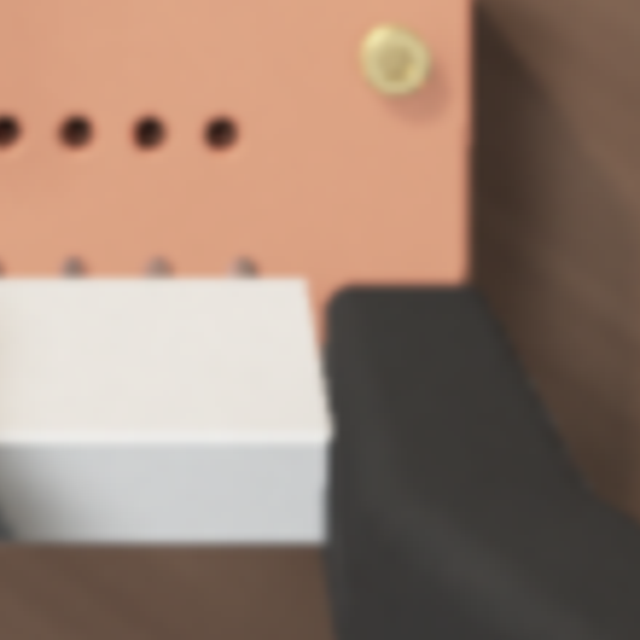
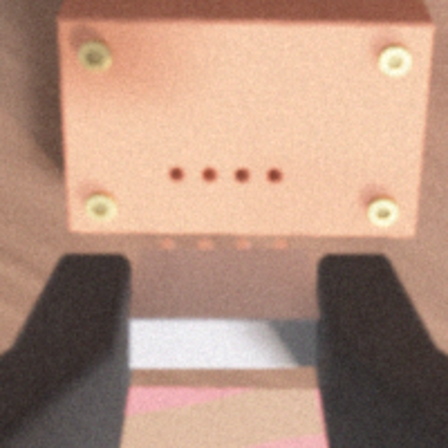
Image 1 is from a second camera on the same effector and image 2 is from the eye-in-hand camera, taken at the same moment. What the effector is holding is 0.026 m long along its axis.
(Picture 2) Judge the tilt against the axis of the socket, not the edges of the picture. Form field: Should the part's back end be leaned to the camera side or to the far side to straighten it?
The back end should be leaned 10° to the far side.
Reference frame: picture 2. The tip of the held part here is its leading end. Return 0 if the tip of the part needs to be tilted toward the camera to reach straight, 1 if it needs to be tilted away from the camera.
0
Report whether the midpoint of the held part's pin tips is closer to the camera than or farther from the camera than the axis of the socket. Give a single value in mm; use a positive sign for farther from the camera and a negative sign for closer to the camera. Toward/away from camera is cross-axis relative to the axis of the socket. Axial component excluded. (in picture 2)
-3.4
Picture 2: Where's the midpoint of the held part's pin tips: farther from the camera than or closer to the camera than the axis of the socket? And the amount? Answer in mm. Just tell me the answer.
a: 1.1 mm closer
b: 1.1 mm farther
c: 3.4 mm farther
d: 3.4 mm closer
d
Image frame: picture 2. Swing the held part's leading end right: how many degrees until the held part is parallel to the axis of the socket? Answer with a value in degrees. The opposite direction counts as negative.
0
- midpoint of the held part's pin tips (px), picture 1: (116, 271)
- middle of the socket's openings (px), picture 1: (113, 135)
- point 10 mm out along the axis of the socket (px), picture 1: (114, 165)
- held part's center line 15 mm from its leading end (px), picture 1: (116, 388)
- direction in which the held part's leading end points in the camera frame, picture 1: [0.00, -0.22, 0.97]
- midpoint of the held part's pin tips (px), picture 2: (223, 245)
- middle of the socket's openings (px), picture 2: (225, 175)
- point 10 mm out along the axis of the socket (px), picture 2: (224, 210)
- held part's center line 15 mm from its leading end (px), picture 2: (223, 298)
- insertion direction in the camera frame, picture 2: [0.01, -0.39, 0.92]
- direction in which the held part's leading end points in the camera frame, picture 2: [0.00, -0.22, 0.97]
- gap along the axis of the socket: 24.0 mm
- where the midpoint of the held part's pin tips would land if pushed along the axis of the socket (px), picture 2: (225, 156)
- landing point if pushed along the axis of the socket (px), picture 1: (114, 183)
